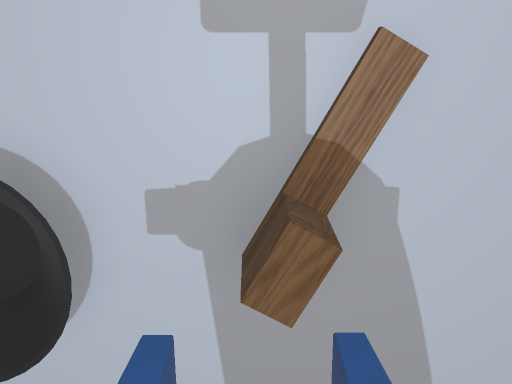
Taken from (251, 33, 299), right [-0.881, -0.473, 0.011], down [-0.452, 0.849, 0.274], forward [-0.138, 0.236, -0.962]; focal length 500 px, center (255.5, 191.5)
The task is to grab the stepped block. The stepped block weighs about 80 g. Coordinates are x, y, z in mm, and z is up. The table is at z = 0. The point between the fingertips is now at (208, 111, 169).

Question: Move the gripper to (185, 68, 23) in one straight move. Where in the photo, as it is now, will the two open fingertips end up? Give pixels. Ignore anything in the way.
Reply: (283, 164) and (366, 163)

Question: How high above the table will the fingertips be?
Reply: 23 mm

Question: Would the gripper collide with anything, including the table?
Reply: No.

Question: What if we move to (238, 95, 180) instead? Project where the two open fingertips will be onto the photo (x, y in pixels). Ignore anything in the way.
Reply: (95, 291) and (274, 289)

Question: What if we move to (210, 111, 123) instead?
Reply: (188, 289) and (310, 287)
